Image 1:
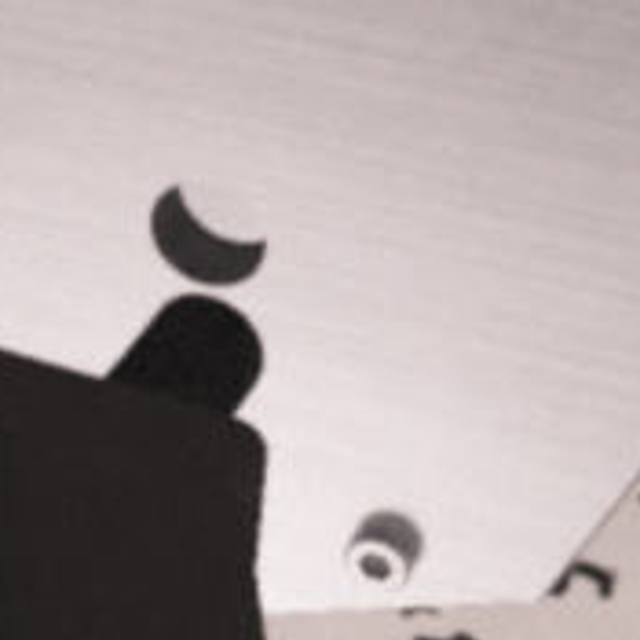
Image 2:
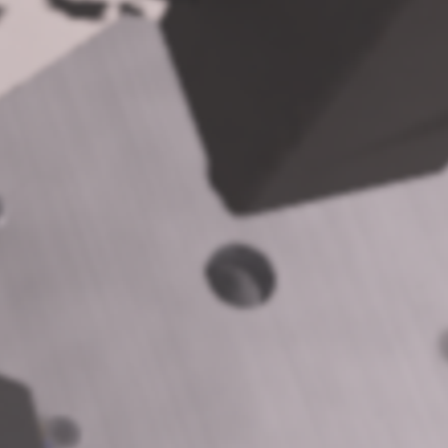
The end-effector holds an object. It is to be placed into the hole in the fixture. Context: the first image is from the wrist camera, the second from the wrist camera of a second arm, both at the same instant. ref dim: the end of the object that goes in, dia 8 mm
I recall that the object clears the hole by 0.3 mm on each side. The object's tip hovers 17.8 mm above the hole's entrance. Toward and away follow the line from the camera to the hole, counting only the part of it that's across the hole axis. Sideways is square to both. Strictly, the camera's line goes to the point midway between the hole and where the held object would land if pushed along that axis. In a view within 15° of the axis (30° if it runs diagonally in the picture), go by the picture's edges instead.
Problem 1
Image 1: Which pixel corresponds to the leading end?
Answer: [209, 345]
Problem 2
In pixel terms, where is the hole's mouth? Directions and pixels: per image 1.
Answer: [207, 234]
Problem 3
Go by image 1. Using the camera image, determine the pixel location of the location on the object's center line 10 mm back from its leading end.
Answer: [148, 423]
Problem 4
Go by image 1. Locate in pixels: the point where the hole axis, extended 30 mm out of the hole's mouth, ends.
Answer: [50, 478]
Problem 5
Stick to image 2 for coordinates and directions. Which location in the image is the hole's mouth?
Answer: [240, 275]
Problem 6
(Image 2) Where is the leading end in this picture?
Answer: [239, 174]
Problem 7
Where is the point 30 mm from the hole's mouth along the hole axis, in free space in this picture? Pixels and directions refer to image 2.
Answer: [325, 168]
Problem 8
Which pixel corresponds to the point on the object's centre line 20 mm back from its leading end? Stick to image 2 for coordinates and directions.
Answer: [290, 105]
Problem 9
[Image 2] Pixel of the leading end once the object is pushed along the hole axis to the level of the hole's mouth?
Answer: [194, 237]
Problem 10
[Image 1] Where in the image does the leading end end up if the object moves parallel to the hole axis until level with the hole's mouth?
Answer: [292, 208]
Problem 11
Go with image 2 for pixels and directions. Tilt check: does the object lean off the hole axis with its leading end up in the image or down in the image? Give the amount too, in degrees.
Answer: 3.7° up
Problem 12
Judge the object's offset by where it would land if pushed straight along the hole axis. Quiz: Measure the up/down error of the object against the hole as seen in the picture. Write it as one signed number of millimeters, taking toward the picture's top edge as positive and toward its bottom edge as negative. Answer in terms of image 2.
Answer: +4.9 mm
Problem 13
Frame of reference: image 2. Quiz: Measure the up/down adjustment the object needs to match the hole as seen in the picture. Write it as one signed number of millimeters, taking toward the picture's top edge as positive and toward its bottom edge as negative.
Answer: -4.9 mm
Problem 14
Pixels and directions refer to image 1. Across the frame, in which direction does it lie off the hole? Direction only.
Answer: right
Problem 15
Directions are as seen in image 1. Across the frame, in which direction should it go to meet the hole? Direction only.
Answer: left
